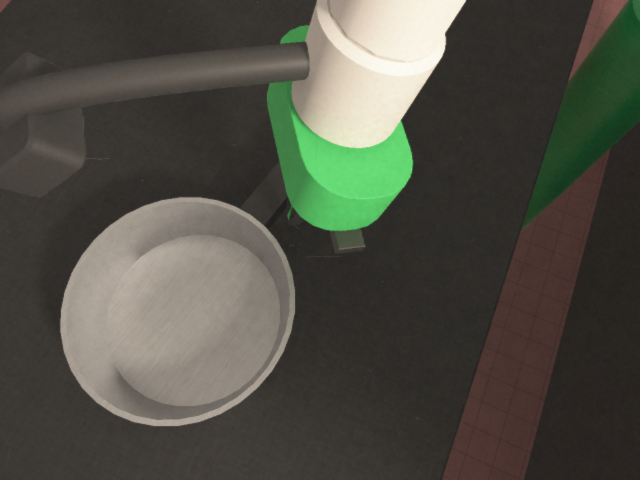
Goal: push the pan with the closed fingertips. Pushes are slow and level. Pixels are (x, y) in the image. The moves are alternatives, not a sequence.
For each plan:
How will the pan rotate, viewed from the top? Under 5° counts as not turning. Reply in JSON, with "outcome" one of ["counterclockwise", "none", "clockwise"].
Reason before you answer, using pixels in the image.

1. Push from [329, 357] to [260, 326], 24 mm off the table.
Center of mass: [198, 301]
Looking along the push, its line passes 1 mm right of the center of mass.
That leaves almost no lever to turn it.
Answer: {"outcome": "none"}

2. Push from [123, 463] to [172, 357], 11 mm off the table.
Center of mass: [198, 301]
Looking along the push, its line passes 2 mm left of the center of mass.
That leaves almost no lever to turn it.
Answer: {"outcome": "none"}

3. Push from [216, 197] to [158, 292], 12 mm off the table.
Center of mass: [198, 301]
Looking along the push, its line passes 30 mm right of the center of mass.
Pushing on the right turns it counterclockwise.
Answer: {"outcome": "counterclockwise"}

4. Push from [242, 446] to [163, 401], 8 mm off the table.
Center of mass: [198, 301]
Looking along the push, its line passes 68 mm left of the center of mass.
Pushing on the left turns it clockwise.
Answer: {"outcome": "clockwise"}

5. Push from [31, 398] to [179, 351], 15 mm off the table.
Center of mass: [198, 301]
Looking along the push, its line passes 30 mm right of the center of mass.
Pushing on the right turns it counterclockwise.
Answer: {"outcome": "counterclockwise"}
